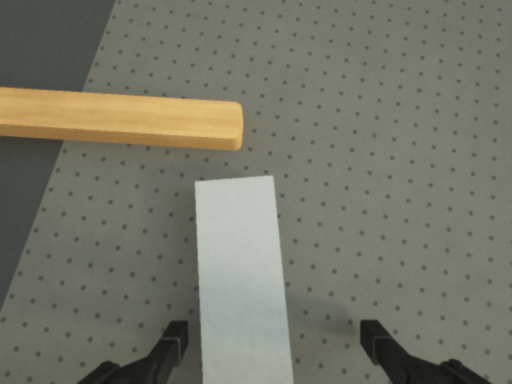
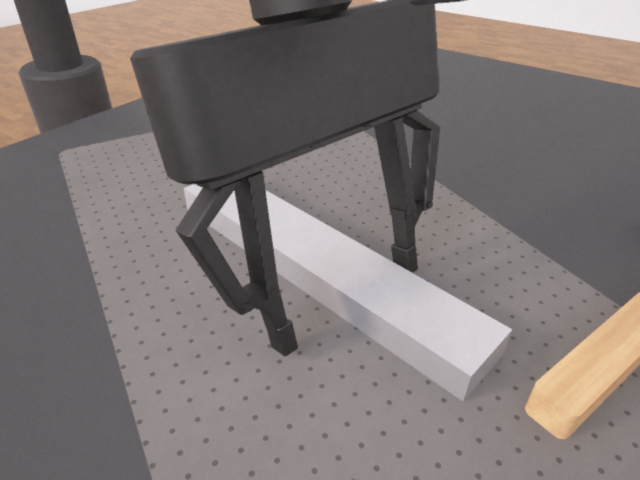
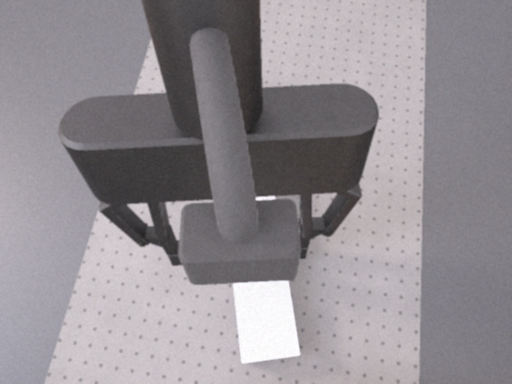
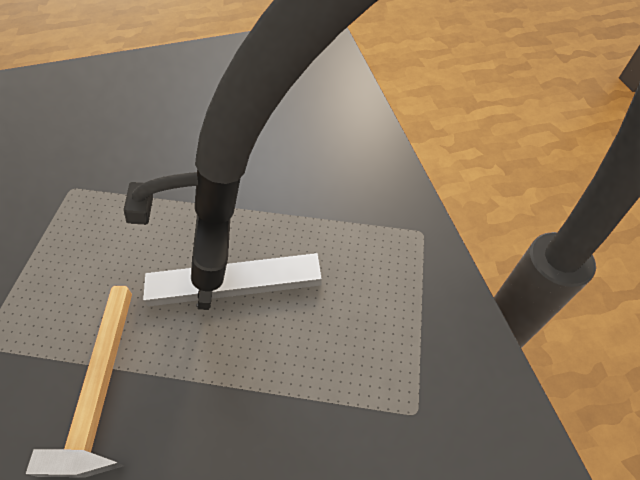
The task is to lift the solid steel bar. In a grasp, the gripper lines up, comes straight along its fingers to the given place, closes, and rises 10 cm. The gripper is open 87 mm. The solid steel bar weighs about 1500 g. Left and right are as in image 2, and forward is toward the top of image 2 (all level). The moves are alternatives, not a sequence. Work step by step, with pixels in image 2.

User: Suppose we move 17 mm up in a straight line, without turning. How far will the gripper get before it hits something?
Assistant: Path of the gripper's tip: [350, 305] to [352, 283]
Height above the table: 7 mm to 23 mm
Nothing is in the way.
Answer: All the way

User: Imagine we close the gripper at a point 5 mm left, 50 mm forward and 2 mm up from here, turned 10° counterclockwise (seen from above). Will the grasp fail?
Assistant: Open fingertips: [296, 282] and [377, 219]
Their height above the table: 8 mm
Way in: clear.
The fingers overlap it by 13 mm from their tips.
Width at the pads: 40 mm
Once gripped, the pads press on it head-on.
Weight: about 1500 g
Center of mass: [318, 258]
The pads can hold that.
Answer: No.

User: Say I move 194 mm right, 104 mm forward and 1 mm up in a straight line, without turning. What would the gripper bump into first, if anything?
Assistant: Path of the gripper's tip: [350, 305] to [602, 206]
Height above the table: 7 mm to 7 mm
After 39 mm, a finger hits the solid steel bar at [343, 292].
Answer: The solid steel bar
